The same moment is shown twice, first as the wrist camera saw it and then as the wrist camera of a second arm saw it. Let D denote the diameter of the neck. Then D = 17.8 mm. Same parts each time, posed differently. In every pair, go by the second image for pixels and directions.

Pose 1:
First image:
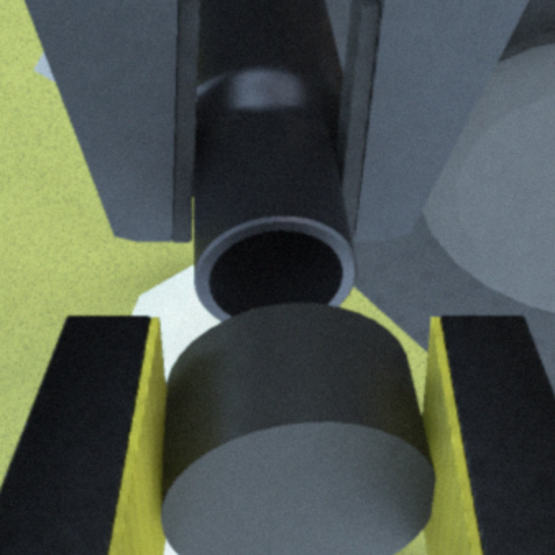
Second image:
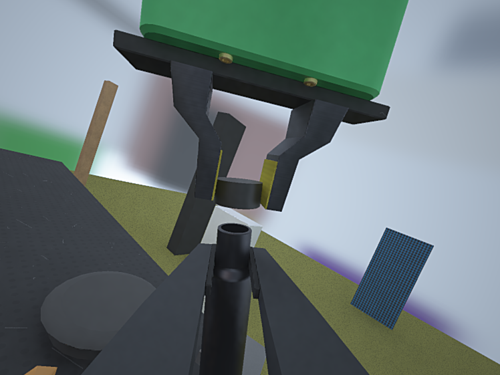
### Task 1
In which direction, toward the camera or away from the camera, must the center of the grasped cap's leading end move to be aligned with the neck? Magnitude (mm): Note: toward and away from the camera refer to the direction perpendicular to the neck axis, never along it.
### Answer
toward, 0.5 mm
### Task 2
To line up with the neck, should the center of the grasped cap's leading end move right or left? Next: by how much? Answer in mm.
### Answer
right, 0.3 mm
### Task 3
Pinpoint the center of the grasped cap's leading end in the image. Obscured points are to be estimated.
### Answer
(236, 203)
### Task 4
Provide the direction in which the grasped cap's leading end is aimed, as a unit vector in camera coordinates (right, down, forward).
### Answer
[-0.10, 0.98, 0.16]

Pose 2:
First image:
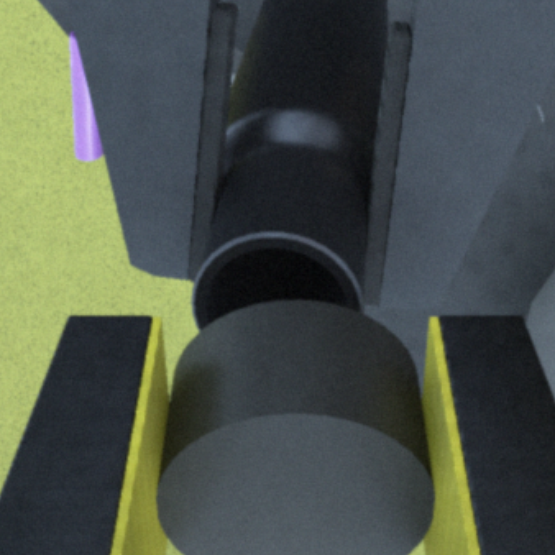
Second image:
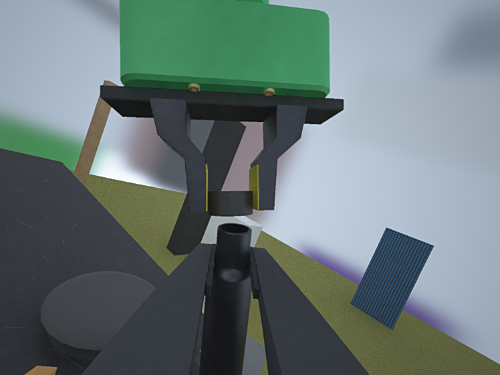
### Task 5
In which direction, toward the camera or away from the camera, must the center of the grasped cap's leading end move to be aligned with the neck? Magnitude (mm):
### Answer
toward, 3.6 mm
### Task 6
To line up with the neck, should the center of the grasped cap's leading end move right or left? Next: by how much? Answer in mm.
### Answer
right, 3.0 mm
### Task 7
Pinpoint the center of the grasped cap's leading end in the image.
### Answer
(230, 214)
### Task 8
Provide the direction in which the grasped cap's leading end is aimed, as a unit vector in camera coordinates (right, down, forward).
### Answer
[0.01, 1.00, 0.00]

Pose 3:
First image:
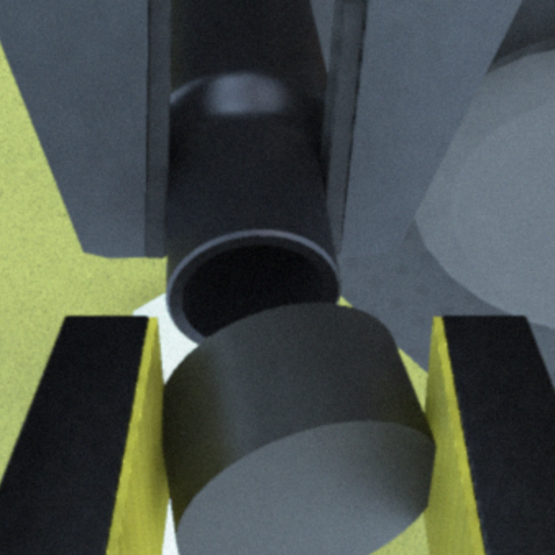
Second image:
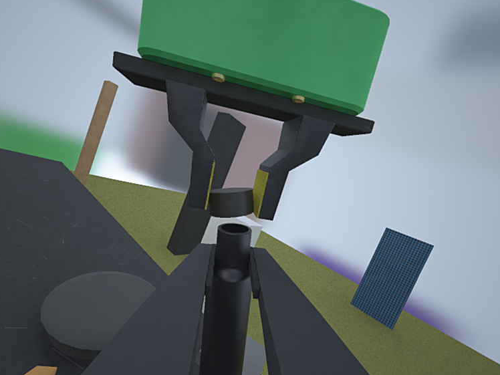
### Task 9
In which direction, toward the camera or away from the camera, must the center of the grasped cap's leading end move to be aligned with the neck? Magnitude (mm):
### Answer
toward, 4.1 mm
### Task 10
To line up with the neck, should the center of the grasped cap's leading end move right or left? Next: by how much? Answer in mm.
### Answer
right, 2.5 mm
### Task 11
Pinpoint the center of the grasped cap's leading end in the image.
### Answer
(231, 212)
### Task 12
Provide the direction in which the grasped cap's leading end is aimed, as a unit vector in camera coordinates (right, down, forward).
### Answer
[0.06, 0.99, 0.13]

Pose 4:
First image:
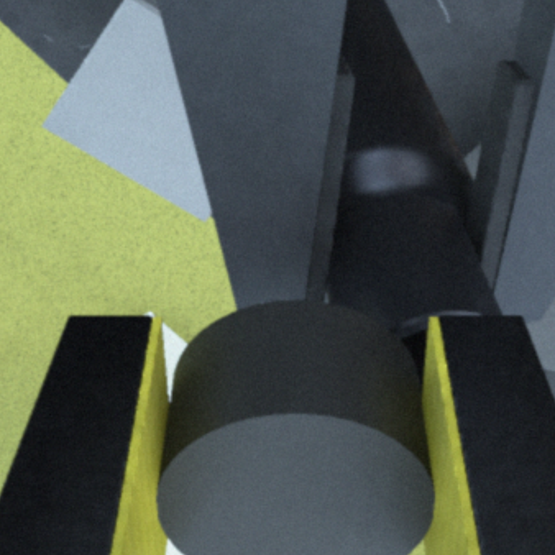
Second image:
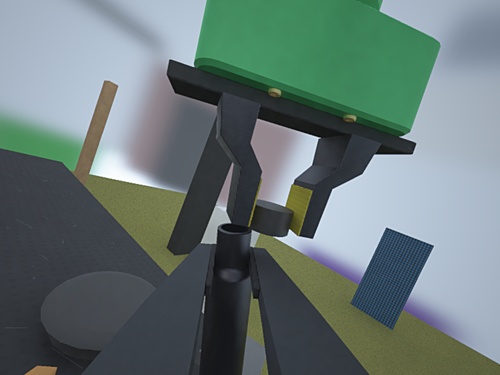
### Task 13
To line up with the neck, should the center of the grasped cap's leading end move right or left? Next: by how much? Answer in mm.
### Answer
left, 15.1 mm
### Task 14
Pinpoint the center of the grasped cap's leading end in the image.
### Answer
(264, 227)
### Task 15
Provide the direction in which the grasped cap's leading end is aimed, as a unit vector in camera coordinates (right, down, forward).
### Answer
[-0.24, 0.96, 0.14]

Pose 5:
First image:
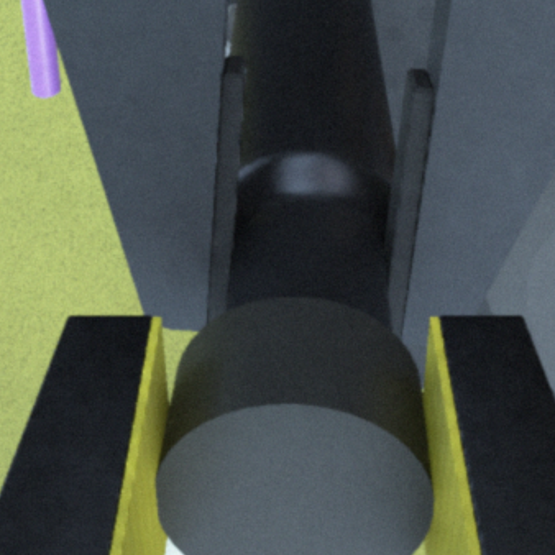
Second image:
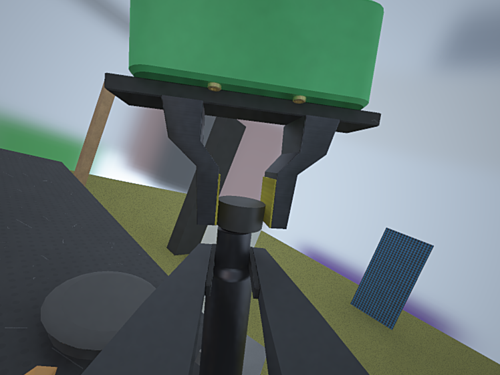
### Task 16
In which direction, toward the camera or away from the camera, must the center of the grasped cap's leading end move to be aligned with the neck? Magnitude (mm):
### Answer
away, 2.5 mm
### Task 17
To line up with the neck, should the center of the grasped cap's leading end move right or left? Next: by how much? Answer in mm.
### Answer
left, 1.6 mm
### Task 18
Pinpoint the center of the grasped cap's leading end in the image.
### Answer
(238, 224)
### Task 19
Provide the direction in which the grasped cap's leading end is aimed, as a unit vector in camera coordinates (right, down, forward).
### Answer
[-0.14, 0.98, 0.17]

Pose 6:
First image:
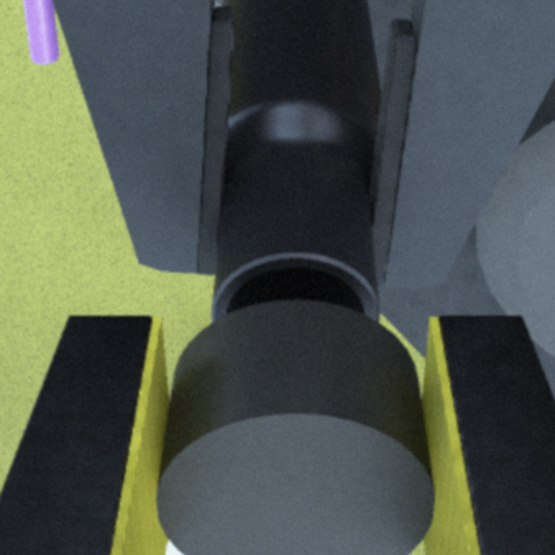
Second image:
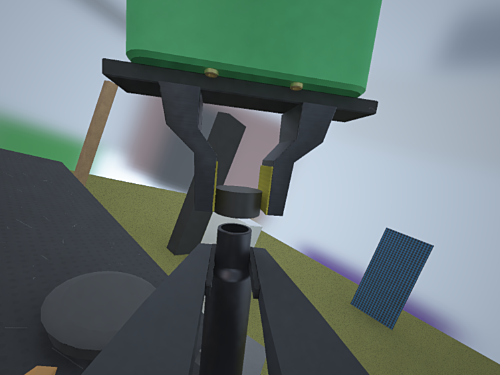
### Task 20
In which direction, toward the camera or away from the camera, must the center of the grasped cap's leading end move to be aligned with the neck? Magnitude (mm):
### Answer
0.0 mm
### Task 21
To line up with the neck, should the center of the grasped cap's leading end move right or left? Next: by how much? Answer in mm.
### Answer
0.0 mm
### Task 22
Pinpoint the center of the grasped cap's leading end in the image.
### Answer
(236, 212)
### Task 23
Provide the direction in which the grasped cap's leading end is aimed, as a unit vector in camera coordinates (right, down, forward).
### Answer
[-0.10, 0.98, 0.16]
